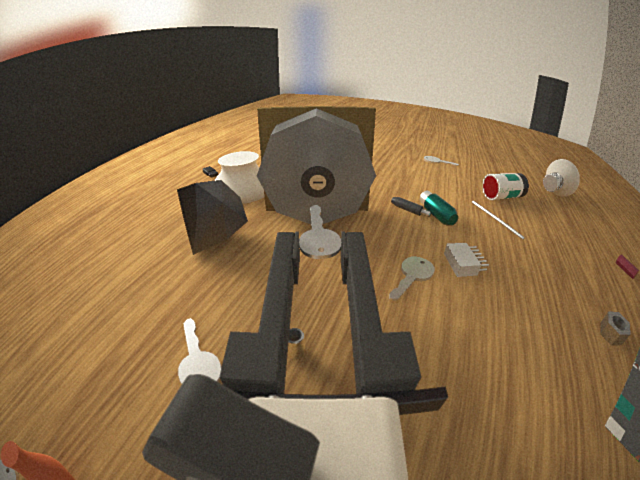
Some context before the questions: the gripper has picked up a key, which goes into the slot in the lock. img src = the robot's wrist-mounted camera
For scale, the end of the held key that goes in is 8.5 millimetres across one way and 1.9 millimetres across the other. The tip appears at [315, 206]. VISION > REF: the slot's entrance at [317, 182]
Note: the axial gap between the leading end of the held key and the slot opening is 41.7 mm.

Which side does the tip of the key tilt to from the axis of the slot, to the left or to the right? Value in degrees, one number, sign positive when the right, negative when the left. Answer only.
-5
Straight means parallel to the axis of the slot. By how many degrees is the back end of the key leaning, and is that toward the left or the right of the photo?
5°, toward the right.
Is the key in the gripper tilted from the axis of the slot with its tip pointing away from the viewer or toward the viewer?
toward
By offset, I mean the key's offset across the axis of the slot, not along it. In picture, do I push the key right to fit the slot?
Yes
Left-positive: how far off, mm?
1 mm
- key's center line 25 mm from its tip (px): [317, 225]
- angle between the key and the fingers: 6°
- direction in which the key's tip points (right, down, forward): [-0.08, -0.63, 0.78]
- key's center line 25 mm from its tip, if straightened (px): [315, 223]
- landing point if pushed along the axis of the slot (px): [316, 183]
